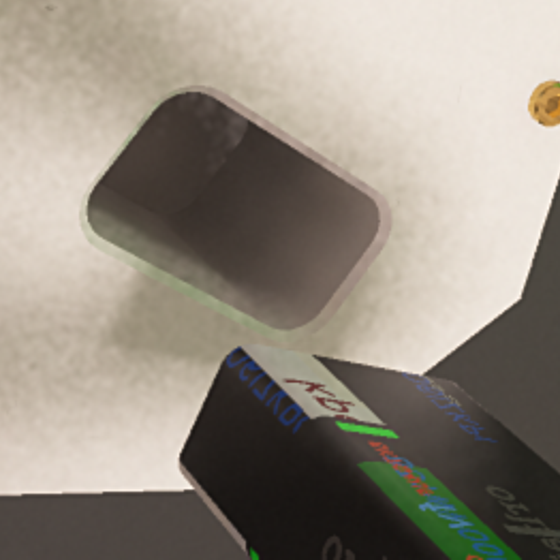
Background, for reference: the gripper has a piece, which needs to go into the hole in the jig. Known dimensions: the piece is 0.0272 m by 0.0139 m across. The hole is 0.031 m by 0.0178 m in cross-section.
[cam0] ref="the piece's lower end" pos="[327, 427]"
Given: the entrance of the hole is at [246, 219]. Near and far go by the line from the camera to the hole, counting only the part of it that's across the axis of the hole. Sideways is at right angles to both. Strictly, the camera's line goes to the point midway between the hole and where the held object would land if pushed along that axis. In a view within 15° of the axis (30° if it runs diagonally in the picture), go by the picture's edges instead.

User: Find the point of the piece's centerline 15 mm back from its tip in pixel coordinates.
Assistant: [398, 499]
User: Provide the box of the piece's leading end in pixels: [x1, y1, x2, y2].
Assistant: [169, 339, 467, 506]
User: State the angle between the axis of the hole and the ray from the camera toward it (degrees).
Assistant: 31.6°
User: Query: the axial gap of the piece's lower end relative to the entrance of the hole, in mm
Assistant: 24.2 mm
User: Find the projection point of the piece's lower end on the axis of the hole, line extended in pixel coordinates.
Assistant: [347, 306]
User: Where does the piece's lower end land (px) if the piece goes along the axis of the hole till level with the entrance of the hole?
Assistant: [230, 330]
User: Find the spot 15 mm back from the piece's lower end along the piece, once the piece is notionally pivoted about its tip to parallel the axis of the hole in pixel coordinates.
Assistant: [398, 498]
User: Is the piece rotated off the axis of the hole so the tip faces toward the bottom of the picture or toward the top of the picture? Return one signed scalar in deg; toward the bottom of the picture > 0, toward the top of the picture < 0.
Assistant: -0.1
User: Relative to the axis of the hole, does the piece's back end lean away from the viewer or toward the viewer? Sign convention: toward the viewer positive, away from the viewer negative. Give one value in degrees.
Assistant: 0.0
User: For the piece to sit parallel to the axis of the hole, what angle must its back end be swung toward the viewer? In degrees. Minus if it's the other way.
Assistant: 0.0
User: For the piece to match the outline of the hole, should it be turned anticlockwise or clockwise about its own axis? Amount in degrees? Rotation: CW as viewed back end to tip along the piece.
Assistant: clockwise, 14.4°
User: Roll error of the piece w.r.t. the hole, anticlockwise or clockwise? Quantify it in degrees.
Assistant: anticlockwise, 14.4°
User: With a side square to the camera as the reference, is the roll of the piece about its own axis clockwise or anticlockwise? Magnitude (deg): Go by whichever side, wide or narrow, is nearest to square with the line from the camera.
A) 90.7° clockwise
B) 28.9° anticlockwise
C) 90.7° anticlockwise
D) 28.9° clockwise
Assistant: B
